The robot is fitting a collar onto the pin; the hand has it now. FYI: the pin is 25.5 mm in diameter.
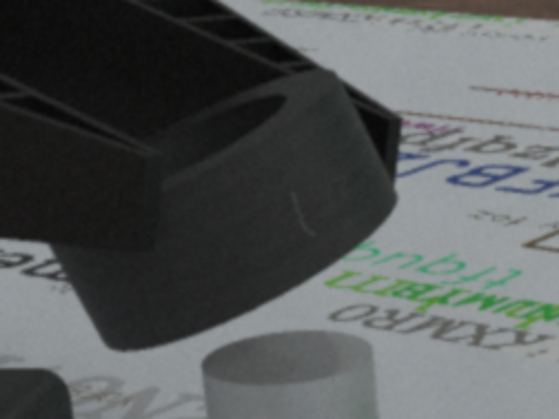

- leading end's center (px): (251, 267)
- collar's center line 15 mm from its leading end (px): (204, 178)
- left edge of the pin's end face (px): (201, 365)
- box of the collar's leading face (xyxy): [105, 188, 398, 352]
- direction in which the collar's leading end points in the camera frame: [0.41, 0.85, 0.32]
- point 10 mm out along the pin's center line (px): (281, 292)
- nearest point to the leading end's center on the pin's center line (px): (278, 268)
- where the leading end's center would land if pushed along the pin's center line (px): (260, 355)
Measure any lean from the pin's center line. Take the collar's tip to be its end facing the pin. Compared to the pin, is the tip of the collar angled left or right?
Right.
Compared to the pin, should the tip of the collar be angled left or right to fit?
Left.
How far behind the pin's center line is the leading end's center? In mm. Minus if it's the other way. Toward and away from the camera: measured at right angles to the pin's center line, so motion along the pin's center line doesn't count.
1.9
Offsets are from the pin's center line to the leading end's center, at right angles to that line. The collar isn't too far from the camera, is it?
Yes, it is.
